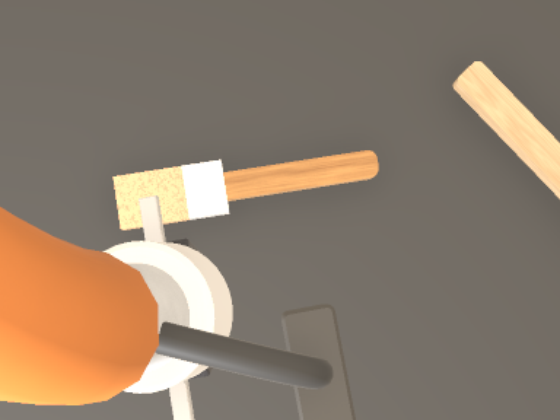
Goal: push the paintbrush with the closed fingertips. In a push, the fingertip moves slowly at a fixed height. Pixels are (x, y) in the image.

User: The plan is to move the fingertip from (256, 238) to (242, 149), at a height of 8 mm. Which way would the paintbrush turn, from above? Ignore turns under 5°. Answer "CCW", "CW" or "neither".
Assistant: CCW
